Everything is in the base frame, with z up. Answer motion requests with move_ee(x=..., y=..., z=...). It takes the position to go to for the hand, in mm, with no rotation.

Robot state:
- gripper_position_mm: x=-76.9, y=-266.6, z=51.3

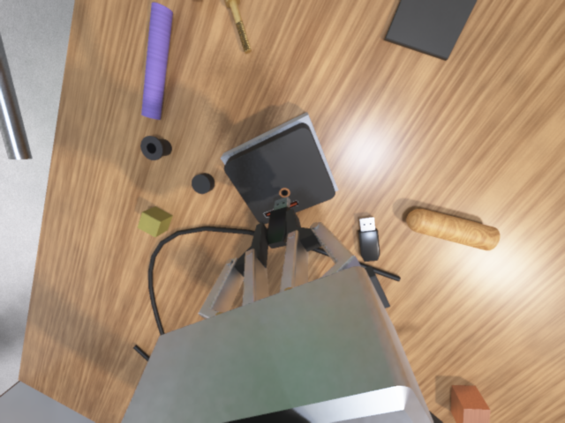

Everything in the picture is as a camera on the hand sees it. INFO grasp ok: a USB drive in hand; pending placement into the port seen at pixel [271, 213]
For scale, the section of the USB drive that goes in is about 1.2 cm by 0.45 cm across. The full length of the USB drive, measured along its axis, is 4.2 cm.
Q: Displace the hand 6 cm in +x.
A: move_ee(x=-16.9, y=-266.6, z=51.3)
